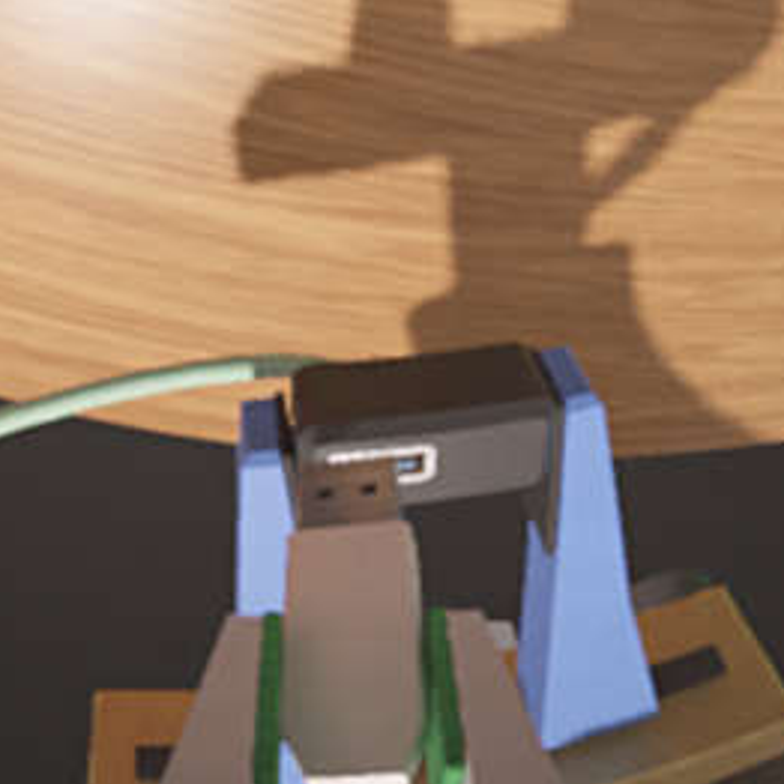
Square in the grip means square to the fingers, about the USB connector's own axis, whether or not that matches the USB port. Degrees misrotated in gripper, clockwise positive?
-11°
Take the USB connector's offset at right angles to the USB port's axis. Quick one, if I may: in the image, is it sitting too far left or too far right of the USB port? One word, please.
left
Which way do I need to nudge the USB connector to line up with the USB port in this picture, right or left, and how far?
Right, 4 mm
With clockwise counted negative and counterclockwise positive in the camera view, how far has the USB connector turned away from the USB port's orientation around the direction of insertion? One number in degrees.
+11°
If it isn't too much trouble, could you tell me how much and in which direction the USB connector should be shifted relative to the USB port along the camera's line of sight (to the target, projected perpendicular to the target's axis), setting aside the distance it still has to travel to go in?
6 mm away from the camera
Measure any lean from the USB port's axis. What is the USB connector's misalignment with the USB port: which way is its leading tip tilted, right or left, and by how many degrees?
Right, 7 degrees
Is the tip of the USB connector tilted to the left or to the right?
The tip is tilted to the right.
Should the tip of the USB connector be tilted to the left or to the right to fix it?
The tip should be tilted to the left.
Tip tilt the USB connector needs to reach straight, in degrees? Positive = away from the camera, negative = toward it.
+6°
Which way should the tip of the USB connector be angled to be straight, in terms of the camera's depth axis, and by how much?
Away from the camera, 6°
